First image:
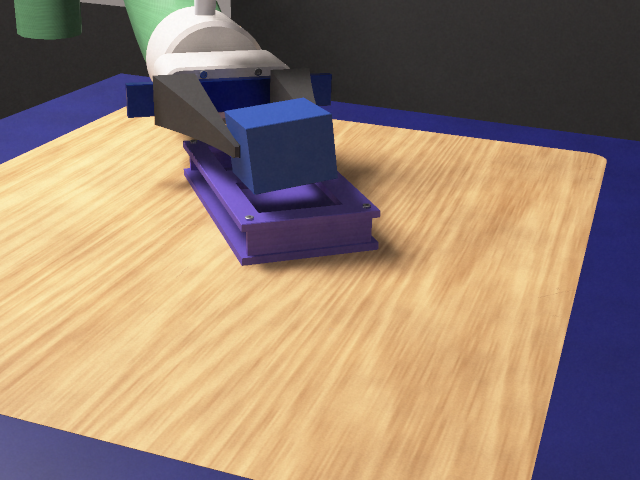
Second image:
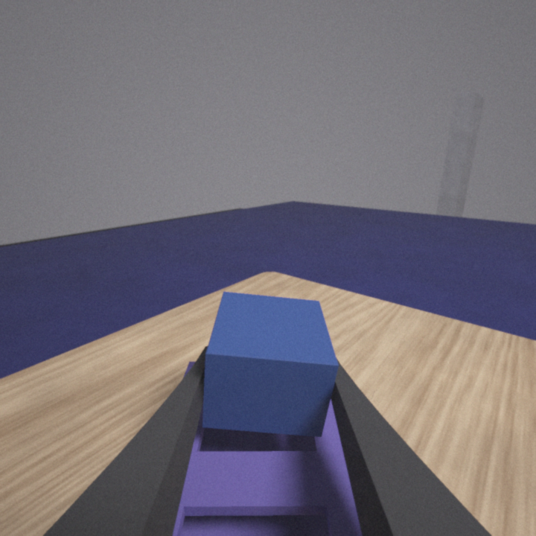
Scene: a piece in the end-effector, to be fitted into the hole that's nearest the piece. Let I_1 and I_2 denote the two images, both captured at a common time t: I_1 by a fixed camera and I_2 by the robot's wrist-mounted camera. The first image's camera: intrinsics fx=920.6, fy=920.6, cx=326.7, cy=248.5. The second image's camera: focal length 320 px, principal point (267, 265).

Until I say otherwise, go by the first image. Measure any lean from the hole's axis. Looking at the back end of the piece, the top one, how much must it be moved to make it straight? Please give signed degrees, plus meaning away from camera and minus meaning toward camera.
-2°
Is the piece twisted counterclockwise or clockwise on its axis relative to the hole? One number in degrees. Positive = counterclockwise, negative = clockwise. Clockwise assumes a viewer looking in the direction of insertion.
0
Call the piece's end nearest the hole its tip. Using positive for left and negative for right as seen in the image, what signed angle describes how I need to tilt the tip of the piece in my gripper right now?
7°
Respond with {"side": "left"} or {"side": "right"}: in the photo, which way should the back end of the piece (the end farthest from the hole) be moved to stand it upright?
{"side": "right"}
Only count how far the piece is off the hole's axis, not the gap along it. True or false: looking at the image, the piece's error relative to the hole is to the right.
False
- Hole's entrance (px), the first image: (287, 193)
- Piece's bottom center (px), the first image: (283, 175)
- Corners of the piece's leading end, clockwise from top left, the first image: (232, 172), (310, 157), (337, 178), (254, 195)
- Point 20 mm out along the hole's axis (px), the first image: (288, 157)
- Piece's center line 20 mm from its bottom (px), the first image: (279, 138)
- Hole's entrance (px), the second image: (258, 407)
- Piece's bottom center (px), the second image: (263, 388)
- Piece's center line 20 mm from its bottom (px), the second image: (268, 351)
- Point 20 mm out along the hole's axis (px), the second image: (257, 369)
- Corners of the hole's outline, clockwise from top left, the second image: (214, 375), (303, 374), (316, 451), (196, 451)
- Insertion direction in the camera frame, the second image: [0.00, 0.95, 0.31]
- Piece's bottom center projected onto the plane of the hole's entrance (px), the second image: (263, 407)
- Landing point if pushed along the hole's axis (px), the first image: (283, 193)
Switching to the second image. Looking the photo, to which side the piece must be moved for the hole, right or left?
Left
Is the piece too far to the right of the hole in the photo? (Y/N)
Y
